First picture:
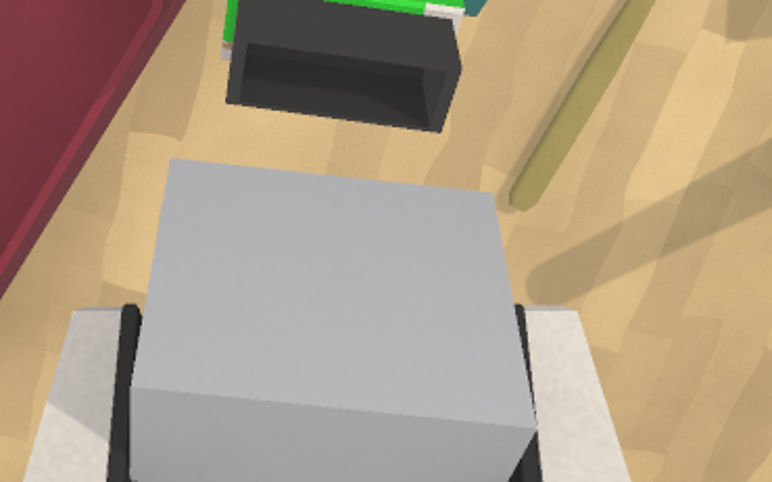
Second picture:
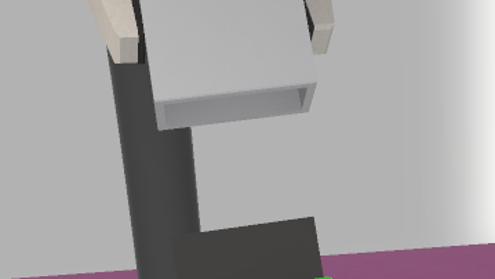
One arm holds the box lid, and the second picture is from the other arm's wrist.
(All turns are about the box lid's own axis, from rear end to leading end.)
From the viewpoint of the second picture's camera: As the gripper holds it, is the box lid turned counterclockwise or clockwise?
Counterclockwise
